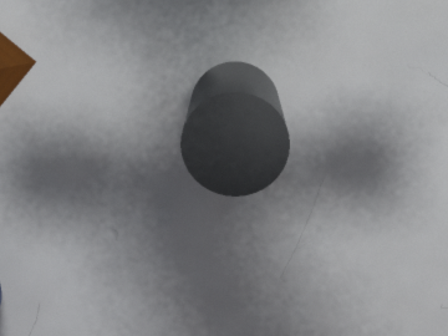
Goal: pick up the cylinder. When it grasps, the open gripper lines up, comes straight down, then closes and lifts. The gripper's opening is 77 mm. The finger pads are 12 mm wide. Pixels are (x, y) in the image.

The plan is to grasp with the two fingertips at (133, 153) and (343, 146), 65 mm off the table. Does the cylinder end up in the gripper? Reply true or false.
false
